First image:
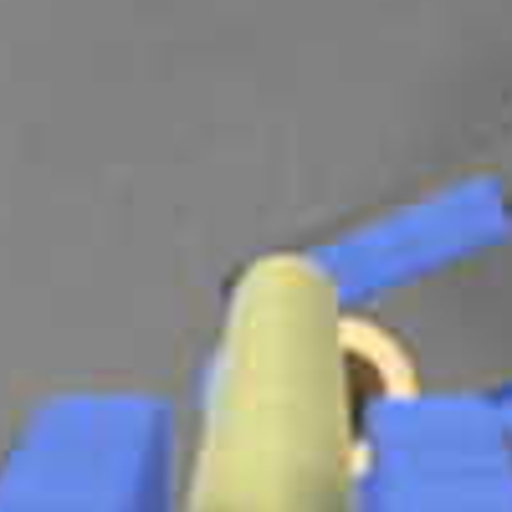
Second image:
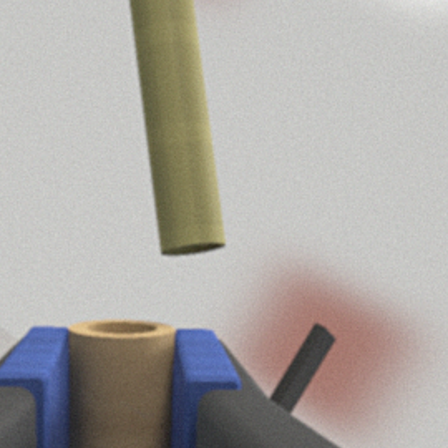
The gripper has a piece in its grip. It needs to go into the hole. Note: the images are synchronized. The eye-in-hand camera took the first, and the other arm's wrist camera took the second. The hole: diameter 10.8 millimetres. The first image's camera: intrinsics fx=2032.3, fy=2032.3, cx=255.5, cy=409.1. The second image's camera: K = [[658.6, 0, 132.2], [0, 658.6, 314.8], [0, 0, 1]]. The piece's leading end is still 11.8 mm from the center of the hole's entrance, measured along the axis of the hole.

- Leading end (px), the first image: (285, 307)
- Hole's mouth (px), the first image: (337, 398)
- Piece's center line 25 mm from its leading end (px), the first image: (282, 356)
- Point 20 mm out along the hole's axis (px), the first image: (372, 397)
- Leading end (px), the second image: (193, 249)
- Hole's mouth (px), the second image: (121, 327)
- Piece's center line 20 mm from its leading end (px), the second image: (176, 122)
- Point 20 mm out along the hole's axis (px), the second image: (123, 193)
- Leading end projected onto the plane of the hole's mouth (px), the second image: (190, 325)
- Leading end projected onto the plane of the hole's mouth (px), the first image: (269, 313)
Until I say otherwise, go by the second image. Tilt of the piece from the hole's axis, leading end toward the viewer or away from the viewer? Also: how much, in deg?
12.5° toward
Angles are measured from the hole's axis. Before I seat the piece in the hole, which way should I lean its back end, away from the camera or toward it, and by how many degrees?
Toward the camera, by 12.5 degrees.
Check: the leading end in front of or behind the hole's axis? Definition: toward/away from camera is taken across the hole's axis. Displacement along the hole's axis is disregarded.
Behind
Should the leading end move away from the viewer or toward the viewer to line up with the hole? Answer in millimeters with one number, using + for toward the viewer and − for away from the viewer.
3.1
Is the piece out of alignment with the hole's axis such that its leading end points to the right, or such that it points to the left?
Right
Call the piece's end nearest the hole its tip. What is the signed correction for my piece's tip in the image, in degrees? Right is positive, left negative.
-8.3°
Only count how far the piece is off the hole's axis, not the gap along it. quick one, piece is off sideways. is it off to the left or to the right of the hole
to the right
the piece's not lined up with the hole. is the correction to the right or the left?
to the left
